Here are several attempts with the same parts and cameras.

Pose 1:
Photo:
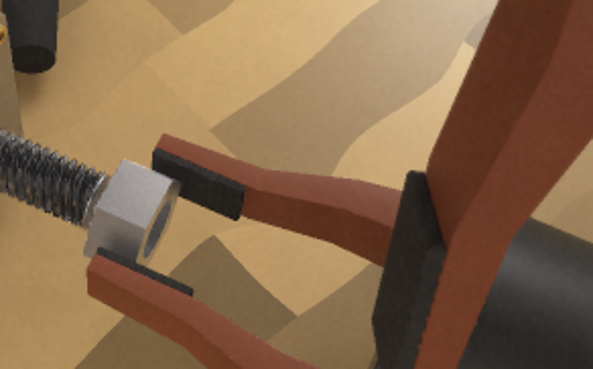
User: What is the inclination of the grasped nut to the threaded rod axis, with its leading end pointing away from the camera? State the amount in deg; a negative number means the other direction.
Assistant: 0
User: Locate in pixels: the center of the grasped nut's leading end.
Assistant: (108, 207)
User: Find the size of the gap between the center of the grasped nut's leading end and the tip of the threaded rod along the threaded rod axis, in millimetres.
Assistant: 3 mm

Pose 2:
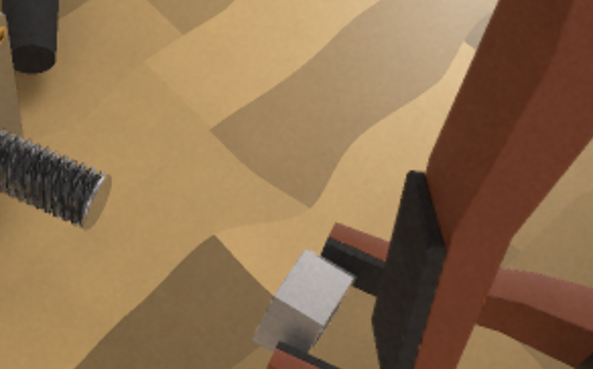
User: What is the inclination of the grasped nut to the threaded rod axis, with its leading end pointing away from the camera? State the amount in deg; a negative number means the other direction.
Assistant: +3
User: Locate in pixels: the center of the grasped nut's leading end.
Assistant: (281, 293)
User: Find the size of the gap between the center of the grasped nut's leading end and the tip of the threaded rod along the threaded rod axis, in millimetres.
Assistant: 51 mm

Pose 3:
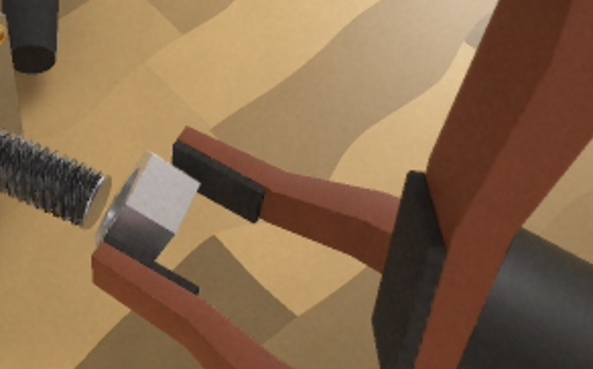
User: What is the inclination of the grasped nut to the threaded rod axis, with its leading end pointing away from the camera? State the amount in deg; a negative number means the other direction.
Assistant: -19
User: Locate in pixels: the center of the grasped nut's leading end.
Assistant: (121, 196)
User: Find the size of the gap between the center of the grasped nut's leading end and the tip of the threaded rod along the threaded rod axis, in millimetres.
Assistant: 7 mm
